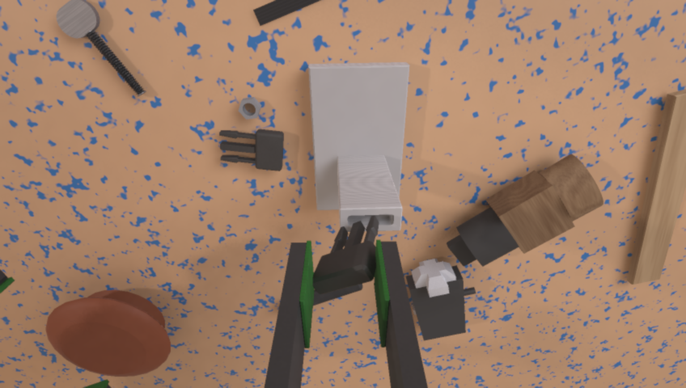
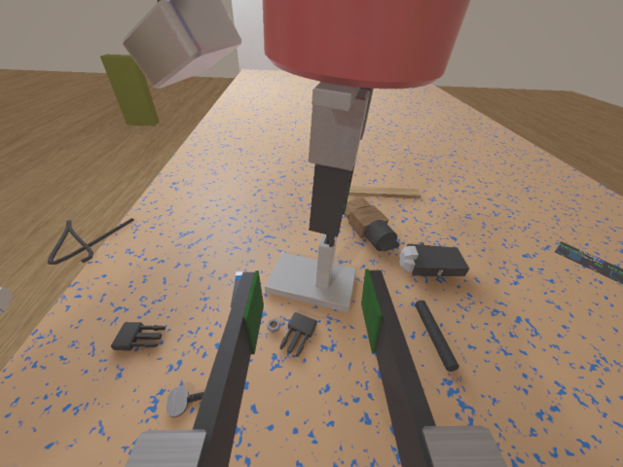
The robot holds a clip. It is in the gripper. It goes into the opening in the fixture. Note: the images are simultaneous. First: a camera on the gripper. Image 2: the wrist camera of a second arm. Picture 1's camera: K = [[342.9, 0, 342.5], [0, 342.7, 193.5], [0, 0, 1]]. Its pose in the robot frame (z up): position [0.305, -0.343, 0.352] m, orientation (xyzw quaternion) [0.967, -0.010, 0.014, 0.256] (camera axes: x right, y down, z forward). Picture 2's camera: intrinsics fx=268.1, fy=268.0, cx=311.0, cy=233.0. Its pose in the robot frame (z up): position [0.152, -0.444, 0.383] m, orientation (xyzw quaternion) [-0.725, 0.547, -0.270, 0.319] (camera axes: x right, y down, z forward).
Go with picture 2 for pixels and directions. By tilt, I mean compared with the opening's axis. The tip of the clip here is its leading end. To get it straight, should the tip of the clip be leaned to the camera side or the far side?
Lean it 15° to the camera side.

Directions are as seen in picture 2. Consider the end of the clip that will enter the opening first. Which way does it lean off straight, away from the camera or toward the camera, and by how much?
Away from the camera, 15°

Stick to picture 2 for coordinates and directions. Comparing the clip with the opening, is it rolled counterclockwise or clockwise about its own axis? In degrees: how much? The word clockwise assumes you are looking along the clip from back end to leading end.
29° counterclockwise

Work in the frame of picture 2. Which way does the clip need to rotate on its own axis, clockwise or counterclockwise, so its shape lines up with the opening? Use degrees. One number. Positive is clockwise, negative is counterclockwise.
+29

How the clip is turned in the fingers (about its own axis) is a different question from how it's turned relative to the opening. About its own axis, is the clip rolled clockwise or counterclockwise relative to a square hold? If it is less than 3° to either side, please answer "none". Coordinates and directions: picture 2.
Counterclockwise

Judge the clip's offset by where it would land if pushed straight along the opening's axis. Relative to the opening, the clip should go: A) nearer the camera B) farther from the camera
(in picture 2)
B

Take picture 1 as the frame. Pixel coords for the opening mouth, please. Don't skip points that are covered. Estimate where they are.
[370, 220]

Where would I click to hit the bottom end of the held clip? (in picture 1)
[359, 225]

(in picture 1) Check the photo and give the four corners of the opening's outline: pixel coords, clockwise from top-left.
[347, 215], [394, 214], [393, 224], [347, 226]

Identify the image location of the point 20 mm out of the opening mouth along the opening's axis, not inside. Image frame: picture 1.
[376, 251]

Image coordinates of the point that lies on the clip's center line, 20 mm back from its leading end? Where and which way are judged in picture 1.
[348, 256]

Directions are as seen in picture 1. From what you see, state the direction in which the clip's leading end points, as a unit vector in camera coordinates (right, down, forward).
[0.23, -0.48, 0.85]

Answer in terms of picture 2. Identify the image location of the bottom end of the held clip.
[328, 238]

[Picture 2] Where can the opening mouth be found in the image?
[329, 236]

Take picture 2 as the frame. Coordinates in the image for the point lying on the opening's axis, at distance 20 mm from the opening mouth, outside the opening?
[331, 217]

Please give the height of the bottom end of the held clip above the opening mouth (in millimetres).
2

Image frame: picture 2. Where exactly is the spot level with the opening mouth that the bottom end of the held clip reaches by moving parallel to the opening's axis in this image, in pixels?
[328, 240]

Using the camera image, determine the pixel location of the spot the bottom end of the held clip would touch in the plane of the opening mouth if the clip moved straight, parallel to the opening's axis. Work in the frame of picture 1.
[359, 222]

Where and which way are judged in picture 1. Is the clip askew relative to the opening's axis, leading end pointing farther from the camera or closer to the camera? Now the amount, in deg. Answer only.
3° farther
